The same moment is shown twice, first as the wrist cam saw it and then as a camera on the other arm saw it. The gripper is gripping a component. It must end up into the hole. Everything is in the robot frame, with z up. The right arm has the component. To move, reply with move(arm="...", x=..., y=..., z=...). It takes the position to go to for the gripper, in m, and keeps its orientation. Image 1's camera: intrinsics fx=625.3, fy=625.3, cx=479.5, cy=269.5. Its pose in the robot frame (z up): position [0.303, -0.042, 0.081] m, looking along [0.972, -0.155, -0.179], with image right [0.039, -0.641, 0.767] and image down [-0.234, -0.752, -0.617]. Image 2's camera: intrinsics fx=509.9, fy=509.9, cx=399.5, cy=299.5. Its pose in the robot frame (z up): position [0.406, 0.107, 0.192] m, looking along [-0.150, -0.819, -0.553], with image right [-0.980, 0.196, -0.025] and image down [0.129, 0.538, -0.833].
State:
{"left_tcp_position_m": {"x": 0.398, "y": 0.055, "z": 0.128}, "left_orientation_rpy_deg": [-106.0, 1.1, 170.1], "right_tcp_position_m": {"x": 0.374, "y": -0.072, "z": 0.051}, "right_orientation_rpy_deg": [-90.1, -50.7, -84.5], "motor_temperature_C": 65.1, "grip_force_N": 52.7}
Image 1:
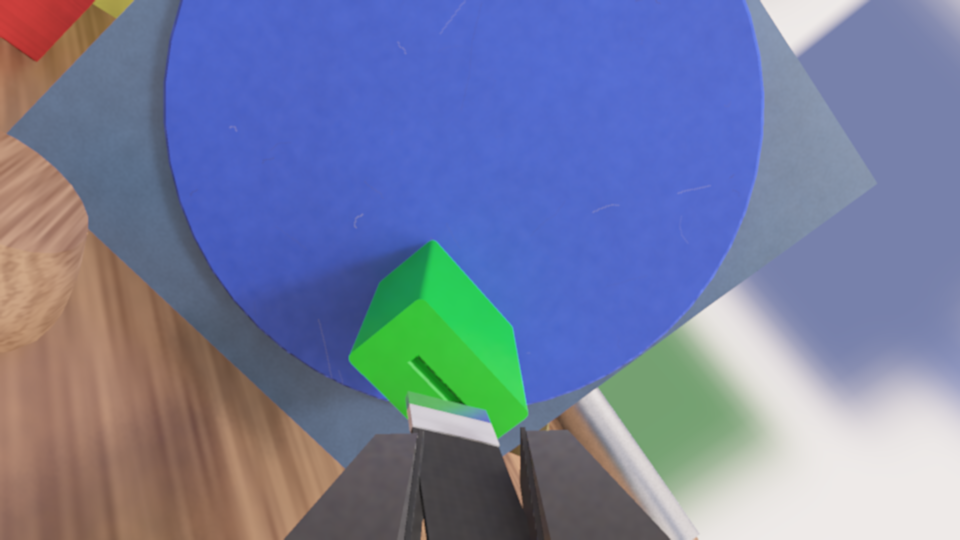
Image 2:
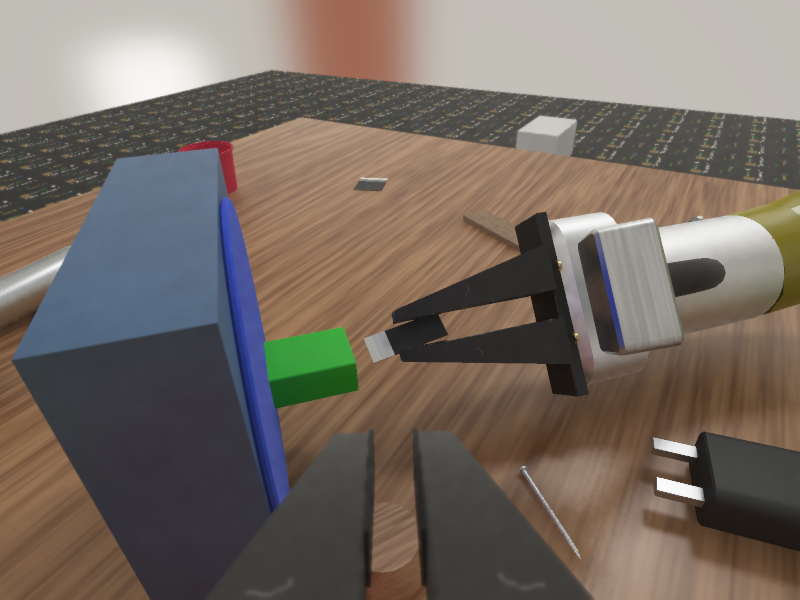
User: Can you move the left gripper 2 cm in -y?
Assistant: move(arm="left", x=0.398, y=0.035, z=0.128)

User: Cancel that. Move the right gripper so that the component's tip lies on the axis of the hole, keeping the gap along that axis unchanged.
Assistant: move(arm="right", x=0.374, y=-0.072, z=0.049)
